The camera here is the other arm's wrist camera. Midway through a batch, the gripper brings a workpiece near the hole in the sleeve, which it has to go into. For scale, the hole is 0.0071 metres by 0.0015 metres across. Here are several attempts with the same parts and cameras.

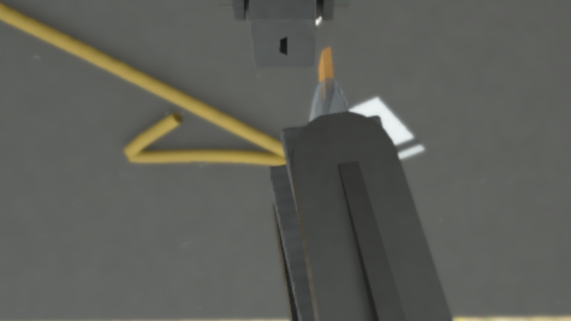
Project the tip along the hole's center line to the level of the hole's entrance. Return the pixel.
(323, 46)

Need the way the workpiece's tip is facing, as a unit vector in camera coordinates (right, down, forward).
[-0.03, -0.77, 0.64]

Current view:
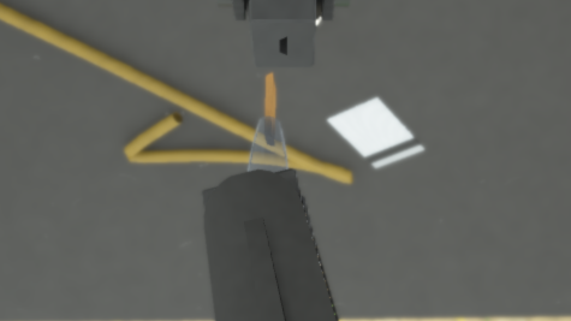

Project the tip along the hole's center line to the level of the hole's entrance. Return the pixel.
(271, 46)

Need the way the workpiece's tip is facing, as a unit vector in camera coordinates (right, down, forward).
[0.01, -0.94, 0.34]

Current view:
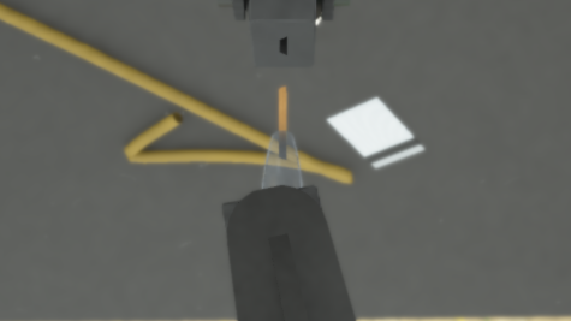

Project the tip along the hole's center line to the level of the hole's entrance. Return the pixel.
(283, 46)

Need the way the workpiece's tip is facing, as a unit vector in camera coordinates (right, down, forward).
[0.00, -0.95, 0.32]

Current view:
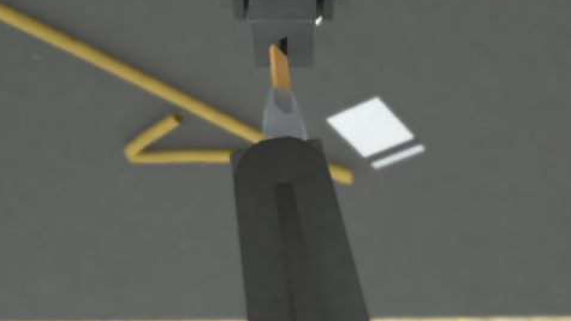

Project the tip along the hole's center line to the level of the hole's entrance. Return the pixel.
(277, 49)

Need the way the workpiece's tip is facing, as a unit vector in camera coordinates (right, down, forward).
[-0.09, -0.95, 0.31]

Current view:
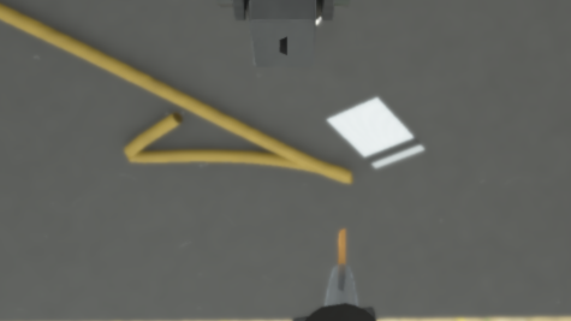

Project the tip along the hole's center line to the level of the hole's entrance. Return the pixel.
(339, 116)

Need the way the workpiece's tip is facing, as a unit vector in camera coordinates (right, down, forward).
[0.05, -0.82, 0.57]

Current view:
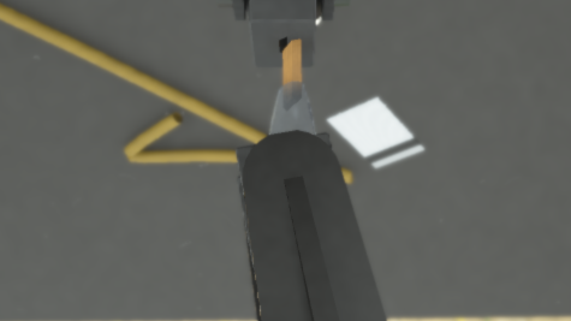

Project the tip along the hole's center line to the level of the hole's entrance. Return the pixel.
(290, 44)

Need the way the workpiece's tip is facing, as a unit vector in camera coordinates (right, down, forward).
[-0.01, -0.95, 0.32]
